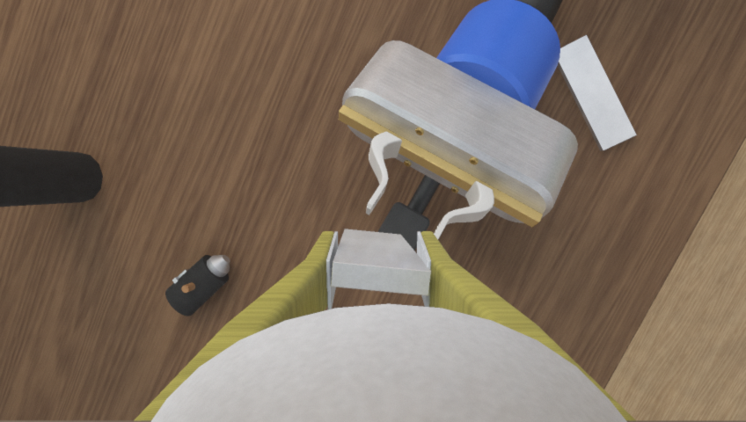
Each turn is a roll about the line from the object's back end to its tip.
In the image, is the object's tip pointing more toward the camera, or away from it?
away
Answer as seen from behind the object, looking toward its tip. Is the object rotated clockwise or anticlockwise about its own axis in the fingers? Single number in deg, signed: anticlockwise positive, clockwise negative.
-5.9
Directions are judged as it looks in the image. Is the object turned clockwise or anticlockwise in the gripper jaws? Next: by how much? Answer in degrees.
clockwise, 5.9 degrees
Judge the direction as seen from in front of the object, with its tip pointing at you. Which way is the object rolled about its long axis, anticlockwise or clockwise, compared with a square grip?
anticlockwise
